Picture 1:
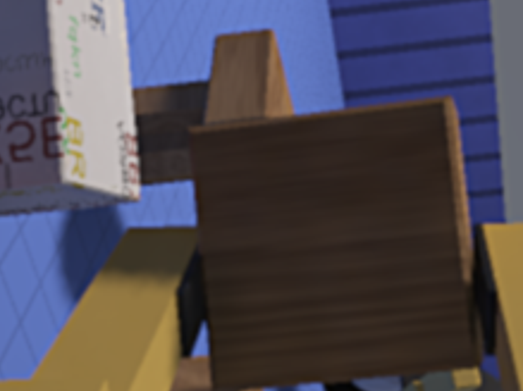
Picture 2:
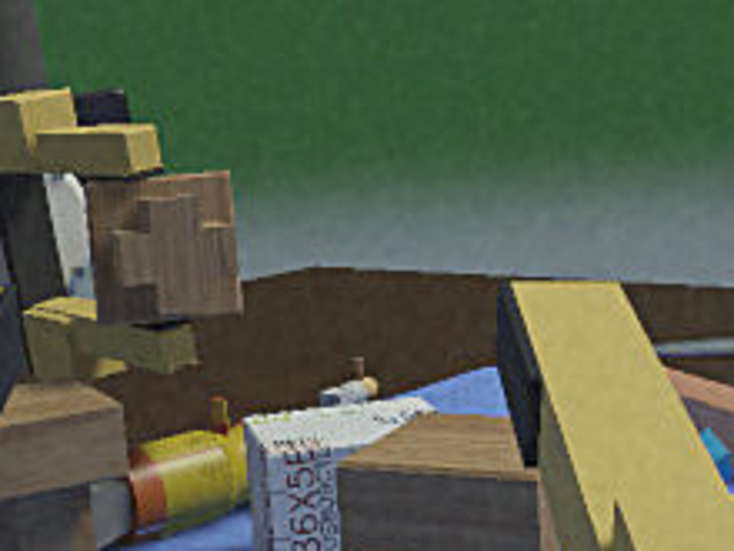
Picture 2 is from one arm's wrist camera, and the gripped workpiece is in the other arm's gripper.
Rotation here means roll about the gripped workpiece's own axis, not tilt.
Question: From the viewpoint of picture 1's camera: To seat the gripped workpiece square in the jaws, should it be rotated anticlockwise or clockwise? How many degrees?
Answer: Clockwise, 6°
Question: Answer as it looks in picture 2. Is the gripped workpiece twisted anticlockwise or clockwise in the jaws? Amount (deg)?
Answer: Clockwise, 6°
